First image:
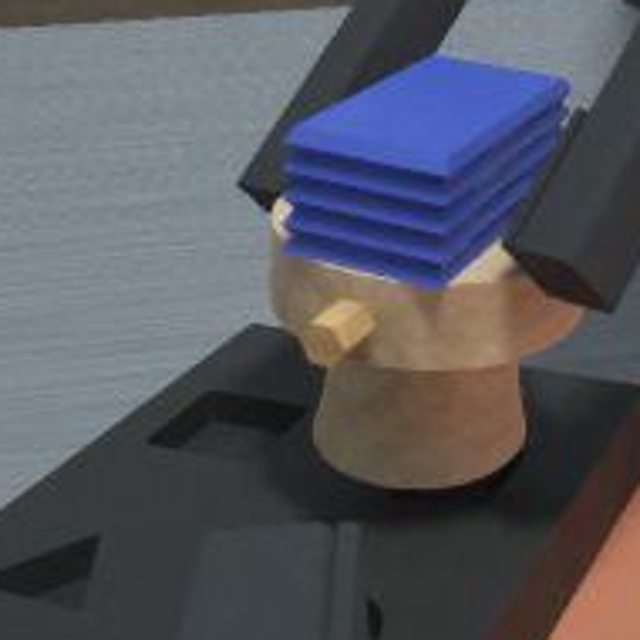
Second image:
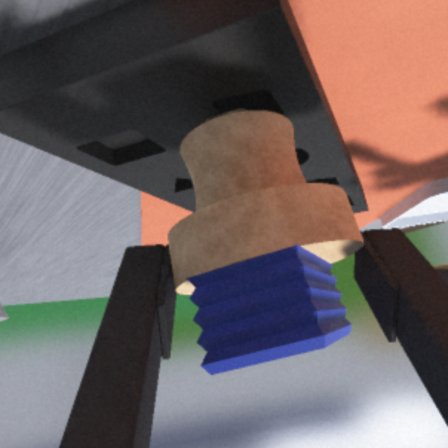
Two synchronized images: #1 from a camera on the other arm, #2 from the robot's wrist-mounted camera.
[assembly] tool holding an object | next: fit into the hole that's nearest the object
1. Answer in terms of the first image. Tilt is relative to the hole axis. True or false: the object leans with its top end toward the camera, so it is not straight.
True

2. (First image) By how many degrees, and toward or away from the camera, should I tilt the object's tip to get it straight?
2 degrees, toward the camera.

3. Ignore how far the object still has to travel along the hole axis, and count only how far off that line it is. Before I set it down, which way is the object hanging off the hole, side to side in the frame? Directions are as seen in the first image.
Left

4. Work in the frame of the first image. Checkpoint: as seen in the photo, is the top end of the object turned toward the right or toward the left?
right

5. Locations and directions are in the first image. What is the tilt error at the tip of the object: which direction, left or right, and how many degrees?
Left, 5°
